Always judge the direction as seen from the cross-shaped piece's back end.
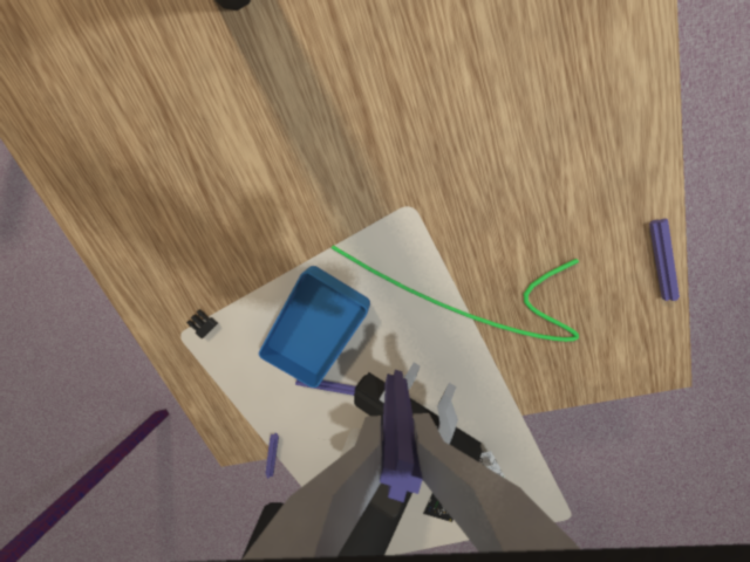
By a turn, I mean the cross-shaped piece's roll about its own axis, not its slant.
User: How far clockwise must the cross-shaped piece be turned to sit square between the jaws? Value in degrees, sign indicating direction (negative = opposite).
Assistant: -19

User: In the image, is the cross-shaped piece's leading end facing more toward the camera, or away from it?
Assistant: Away
